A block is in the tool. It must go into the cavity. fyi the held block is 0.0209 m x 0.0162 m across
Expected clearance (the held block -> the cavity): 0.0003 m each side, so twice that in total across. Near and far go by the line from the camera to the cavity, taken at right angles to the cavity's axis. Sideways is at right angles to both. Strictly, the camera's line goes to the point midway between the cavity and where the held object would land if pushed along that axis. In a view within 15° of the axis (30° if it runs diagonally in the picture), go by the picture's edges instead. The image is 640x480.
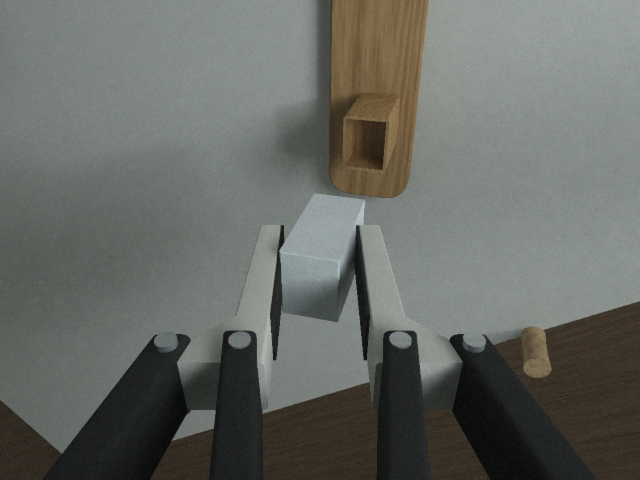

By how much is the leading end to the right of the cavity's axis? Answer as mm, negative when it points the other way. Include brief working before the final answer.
Leading end at [338, 224], cavity at [364, 144]
Gap along the axis ≈ 63.4 mm
Pushed straight in, it lands at [372, 152]
Its miss has a component of 9.9 px to the right
Scale that way ≈ 2.33 px/mm
Offset = 9.9 / 2.33 = 4.2 mm
=> 4.2
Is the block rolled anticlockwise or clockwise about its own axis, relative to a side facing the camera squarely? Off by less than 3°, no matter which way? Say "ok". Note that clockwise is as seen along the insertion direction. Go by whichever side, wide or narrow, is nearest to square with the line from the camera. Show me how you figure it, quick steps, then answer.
Across its leading end, its midline runs from [314, 221] to [363, 227]
Square to the camera, that would run from [316, 214] to [361, 235]
So it's rolled about 20° anticlockwise
=> anticlockwise
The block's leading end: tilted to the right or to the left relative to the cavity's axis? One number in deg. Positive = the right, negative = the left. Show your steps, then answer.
Leading end at [338, 224]
30 mm back along its center line: [314, 277]
If it were straight, that would be at [314, 277]
The difference has a component of 0.0 px to the right
At about 3.63 px/mm, that's 0.0 / 3.63 = 0.0 mm
Its tail end leans asin(0.0 / 30) = 0° that way
=> 0
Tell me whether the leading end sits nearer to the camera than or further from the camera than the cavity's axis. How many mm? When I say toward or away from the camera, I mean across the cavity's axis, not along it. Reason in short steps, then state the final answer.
Leading end at [338, 224], cavity at [364, 144]
Gap along the axis ≈ 63.4 mm
Pushed straight in, it lands at [372, 152]
Its miss has a component of 3.3 px further from the camera
Scale that way ≈ 2.19 px/mm
Offset = 3.3 / 2.19 = 1.5 mm
=> 1.5 mm further
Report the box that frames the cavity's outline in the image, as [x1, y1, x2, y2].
[344, 118, 386, 170]
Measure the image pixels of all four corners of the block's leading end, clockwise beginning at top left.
[314, 192], [364, 199], [361, 254], [314, 247]
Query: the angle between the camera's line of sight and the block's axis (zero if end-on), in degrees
33
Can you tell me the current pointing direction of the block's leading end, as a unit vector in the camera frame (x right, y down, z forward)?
[0.26, -0.52, 0.82]
